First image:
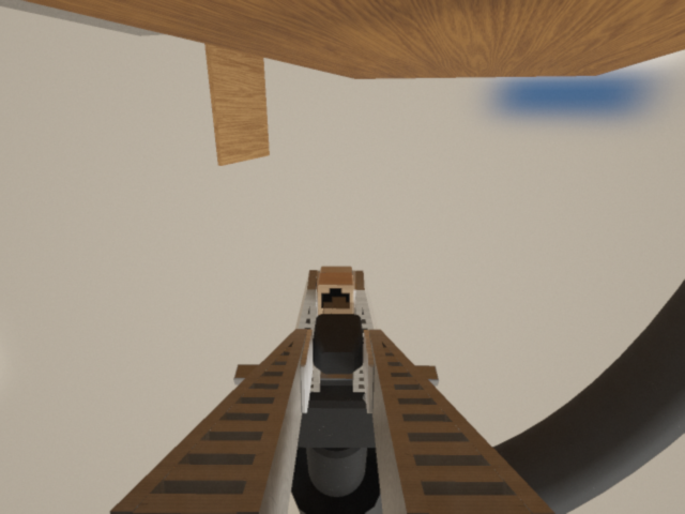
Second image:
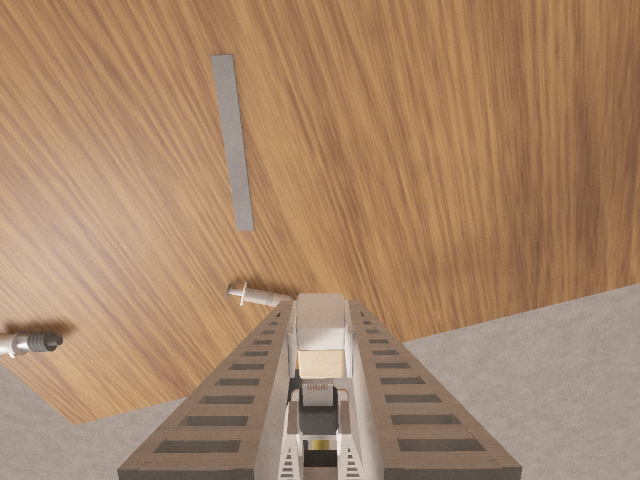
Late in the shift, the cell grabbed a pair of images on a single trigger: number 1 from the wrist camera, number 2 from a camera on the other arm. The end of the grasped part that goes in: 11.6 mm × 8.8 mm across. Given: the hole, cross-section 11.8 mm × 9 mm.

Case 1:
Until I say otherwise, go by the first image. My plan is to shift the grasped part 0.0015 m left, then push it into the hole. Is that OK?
No. Tilt the grasped part's rear end 3° closer to the camera, pivoting on its leading end. Then make that move, and push it straight in.
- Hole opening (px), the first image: [335, 300]
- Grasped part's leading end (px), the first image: [339, 310]
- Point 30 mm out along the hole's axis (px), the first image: [333, 333]
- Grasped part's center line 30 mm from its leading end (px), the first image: [337, 352]
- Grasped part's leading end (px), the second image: [317, 375]
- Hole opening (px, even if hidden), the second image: [321, 360]
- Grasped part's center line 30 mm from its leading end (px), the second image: [318, 419]
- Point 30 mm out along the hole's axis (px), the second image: [322, 403]
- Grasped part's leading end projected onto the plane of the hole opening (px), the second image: [317, 360]
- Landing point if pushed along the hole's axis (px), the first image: [339, 301]
